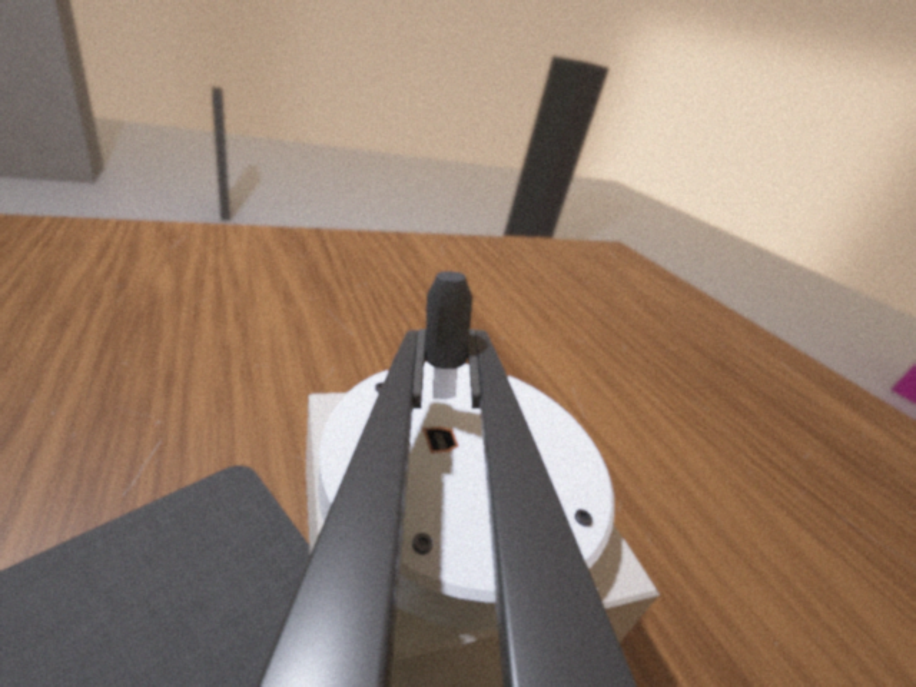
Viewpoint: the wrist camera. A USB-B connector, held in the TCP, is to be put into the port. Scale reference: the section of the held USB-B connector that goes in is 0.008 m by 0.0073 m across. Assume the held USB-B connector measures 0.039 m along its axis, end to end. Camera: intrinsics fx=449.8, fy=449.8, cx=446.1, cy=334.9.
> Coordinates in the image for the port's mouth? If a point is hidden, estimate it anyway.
(441, 439)

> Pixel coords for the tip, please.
(444, 392)

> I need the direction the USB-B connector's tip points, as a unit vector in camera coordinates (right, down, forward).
[-0.05, 0.85, 0.52]

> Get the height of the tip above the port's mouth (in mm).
8.7

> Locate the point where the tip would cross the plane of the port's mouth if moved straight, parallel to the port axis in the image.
(438, 412)

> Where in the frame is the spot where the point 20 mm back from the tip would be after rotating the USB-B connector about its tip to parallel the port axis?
(457, 338)

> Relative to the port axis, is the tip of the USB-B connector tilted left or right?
Right

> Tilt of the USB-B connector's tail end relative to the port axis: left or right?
Left

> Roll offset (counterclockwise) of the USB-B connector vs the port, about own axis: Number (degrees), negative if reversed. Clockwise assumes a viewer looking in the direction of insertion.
-16

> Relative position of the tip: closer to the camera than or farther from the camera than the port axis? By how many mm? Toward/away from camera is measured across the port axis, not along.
10.9 mm farther

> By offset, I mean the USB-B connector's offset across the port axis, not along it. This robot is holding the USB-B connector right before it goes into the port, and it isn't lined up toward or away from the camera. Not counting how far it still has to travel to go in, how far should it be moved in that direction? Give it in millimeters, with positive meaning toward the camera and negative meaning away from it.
+10.9 mm
